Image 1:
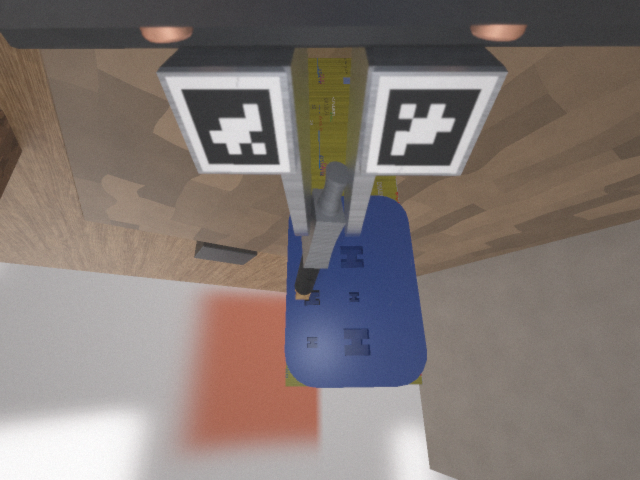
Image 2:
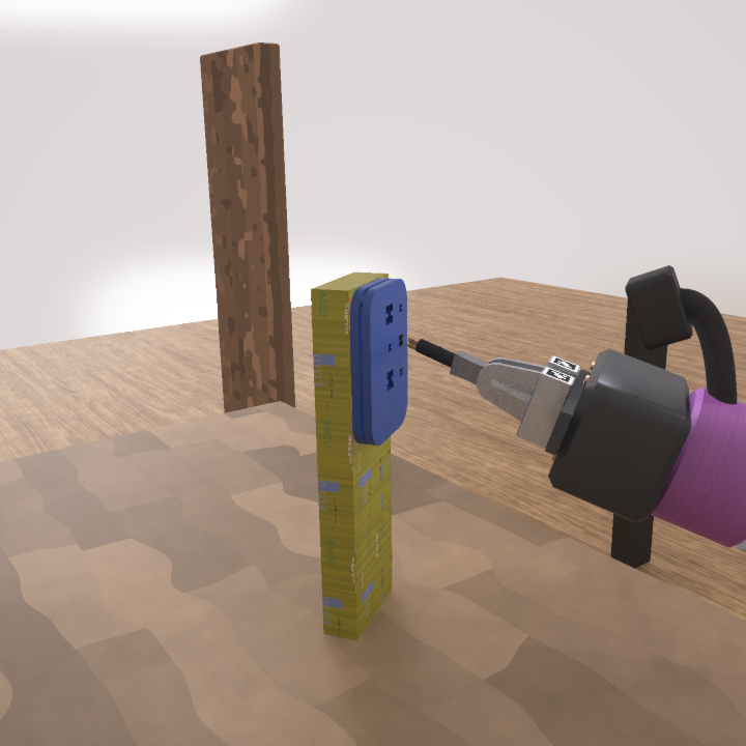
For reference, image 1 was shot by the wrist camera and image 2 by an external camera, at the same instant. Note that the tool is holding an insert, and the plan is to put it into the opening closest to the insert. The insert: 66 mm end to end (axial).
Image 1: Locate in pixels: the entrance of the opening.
[312, 297]
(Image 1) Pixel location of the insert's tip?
[301, 293]
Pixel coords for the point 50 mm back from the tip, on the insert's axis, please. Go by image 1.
[325, 215]
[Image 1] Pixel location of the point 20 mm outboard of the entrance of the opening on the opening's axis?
[311, 288]
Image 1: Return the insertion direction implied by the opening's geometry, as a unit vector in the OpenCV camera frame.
[-0.01, 0.37, 0.93]
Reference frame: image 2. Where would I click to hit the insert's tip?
[409, 340]
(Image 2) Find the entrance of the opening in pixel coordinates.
[400, 340]
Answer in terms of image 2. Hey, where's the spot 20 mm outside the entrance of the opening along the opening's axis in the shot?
[434, 342]
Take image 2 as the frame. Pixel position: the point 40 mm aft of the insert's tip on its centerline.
[469, 368]
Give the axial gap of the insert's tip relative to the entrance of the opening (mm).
4 mm
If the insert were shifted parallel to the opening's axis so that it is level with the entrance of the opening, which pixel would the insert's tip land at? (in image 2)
[403, 340]
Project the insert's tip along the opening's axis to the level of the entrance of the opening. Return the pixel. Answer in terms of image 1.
[302, 295]
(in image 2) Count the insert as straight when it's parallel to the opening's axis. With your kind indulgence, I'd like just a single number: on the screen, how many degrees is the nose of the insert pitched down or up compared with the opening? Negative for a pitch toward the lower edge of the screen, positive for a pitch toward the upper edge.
+19°
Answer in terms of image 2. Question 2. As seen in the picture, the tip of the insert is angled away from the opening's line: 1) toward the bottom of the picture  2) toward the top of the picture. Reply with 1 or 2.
2
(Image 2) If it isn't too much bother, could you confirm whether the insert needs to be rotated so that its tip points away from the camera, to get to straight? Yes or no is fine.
No
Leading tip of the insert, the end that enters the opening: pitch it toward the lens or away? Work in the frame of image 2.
Toward the lens
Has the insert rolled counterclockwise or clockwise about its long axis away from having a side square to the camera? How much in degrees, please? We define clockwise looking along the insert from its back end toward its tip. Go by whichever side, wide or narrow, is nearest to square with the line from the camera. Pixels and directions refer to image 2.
Can't tell exactly from this view: probably between 6° clockwise and 44° counterclockwise. A closer look or another angle would help.
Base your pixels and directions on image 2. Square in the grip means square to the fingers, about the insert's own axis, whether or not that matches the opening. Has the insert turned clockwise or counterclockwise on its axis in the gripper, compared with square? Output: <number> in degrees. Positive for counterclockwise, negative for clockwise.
7
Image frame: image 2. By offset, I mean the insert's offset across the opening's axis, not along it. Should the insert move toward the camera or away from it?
toward
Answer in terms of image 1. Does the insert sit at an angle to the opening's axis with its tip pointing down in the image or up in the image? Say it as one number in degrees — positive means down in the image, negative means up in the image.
17
